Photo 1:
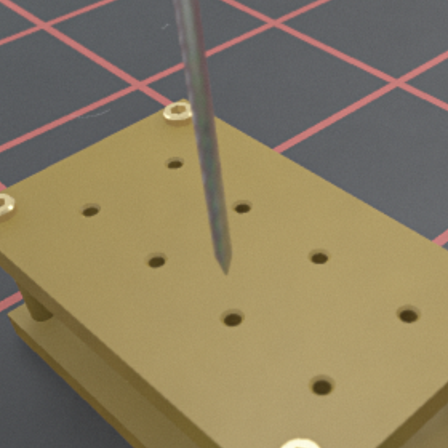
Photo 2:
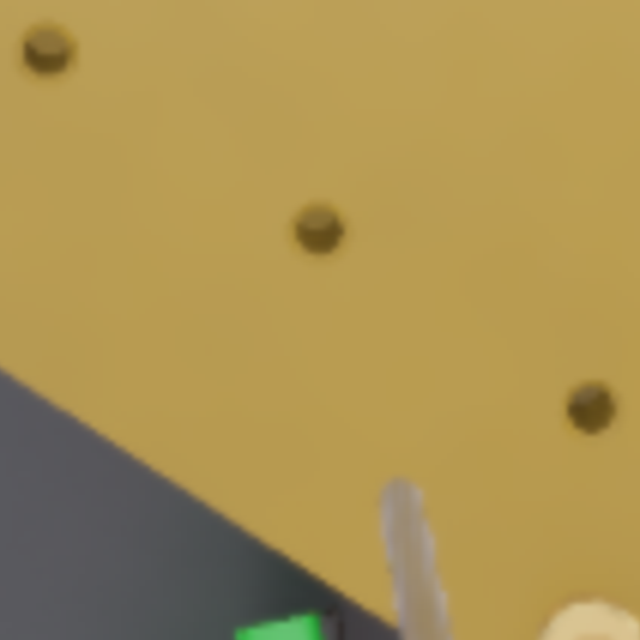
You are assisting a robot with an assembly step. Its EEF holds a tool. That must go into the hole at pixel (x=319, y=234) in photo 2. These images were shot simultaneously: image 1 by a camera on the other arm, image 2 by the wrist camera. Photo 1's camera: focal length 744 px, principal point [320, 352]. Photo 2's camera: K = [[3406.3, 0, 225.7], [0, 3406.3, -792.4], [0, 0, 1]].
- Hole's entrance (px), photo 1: [232, 317]
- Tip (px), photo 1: [226, 274]
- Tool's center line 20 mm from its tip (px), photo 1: [207, 145]
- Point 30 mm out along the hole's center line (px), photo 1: [208, 160]
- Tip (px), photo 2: [396, 479]
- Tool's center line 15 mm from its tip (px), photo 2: [415, 577]
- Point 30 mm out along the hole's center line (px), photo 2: [343, 391]
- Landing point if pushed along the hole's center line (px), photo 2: [377, 376]
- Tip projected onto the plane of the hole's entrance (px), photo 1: [239, 361]

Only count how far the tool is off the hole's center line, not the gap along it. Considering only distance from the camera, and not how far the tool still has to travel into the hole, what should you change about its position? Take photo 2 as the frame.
Move it closer to the camera

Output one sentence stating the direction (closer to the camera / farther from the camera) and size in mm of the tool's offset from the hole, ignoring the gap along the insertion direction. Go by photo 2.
The tool is 9.2 mm farther from the camera.

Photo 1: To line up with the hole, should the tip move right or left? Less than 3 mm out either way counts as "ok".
ok

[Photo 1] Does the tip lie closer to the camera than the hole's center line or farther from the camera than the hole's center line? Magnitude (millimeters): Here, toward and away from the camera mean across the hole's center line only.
9.4 mm closer

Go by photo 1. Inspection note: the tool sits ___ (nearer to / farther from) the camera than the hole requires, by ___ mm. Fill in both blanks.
Nearer to, 9.4 mm
